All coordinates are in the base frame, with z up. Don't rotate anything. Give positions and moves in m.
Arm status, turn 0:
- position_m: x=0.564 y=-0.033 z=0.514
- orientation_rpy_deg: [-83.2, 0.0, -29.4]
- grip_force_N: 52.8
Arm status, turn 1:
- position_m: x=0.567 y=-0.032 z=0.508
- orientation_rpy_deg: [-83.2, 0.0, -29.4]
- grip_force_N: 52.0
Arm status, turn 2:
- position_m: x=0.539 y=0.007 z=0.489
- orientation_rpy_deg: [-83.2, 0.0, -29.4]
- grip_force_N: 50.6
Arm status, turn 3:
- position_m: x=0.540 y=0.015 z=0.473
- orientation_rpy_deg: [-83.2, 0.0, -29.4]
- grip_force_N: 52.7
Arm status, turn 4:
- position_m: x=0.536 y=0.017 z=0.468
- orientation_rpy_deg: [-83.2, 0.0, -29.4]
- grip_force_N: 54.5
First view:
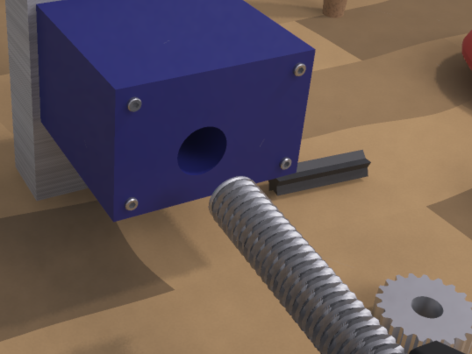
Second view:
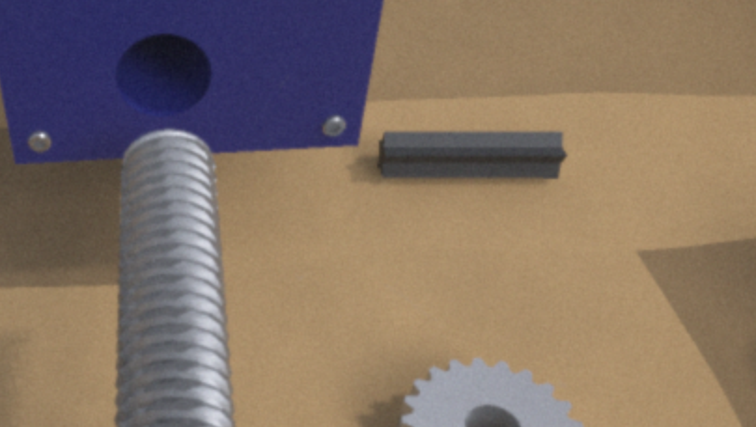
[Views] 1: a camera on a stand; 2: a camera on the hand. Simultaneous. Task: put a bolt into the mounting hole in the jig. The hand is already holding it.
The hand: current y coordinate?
0.017 m
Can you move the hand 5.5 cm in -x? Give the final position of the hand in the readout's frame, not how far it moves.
x=0.481 y=0.017 z=0.468
